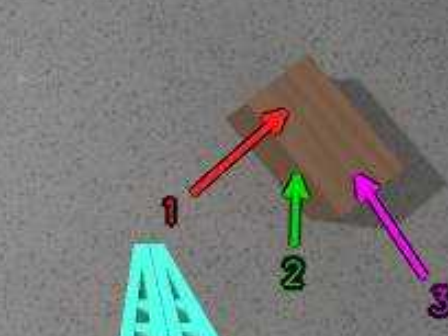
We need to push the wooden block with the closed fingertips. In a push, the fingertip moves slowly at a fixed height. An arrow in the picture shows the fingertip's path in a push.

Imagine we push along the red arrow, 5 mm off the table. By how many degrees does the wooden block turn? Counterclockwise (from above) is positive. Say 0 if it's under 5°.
-33
